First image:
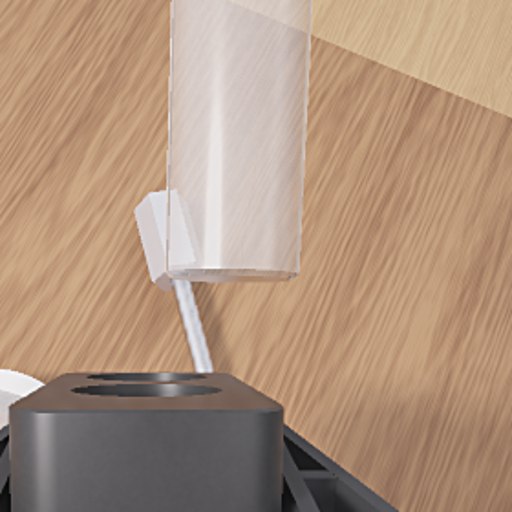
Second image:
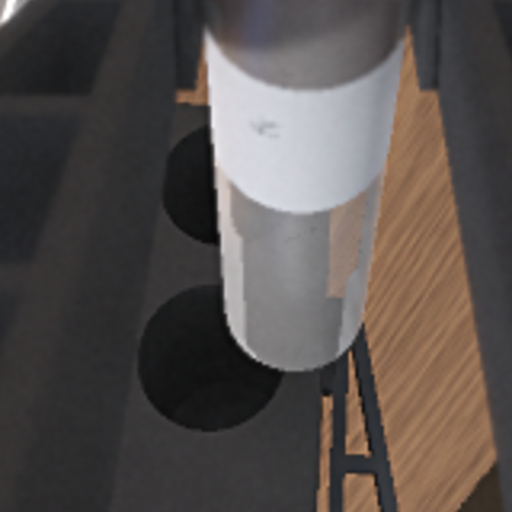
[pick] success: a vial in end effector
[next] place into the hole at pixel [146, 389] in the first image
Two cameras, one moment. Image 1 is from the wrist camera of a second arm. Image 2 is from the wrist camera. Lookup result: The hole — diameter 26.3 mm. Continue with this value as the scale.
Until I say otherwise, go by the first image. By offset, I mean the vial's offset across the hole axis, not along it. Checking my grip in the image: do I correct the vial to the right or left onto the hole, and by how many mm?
Left, 14.5 mm
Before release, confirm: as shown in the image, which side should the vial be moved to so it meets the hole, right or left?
Left
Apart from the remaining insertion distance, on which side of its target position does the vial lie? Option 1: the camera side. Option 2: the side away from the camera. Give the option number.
2
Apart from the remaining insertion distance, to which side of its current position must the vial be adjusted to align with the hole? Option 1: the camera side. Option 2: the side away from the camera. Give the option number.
1
